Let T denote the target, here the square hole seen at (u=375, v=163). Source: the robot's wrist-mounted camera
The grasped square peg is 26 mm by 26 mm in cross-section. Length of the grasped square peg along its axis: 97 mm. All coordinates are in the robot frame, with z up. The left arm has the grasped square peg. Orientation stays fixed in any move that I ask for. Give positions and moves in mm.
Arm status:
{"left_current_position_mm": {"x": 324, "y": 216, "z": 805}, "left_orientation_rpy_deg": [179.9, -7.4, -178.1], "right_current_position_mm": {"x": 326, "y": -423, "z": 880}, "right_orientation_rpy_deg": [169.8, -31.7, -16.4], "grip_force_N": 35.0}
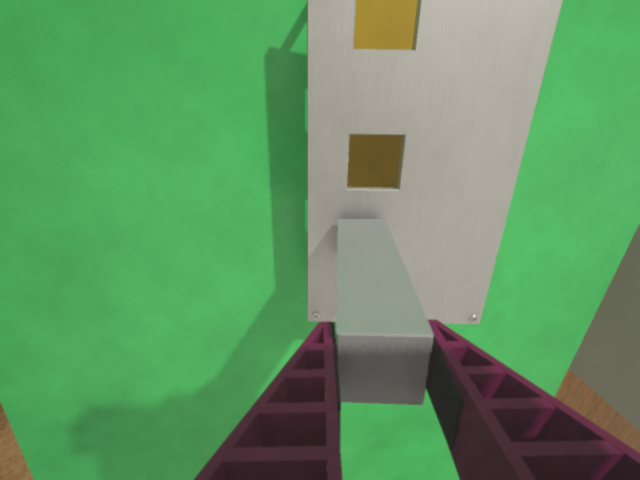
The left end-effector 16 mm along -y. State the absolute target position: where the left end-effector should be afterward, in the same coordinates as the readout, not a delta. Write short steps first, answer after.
Now at {"x": 324, "y": 216, "z": 805}
Move by {"x": 0, "y": -16, "z": 0}
x: 324 + 0 = 324
y: 216 - 16 = 200
z: 805 + 0 = 805
Answer: {"x": 324, "y": 200, "z": 805}
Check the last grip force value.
35.0 N
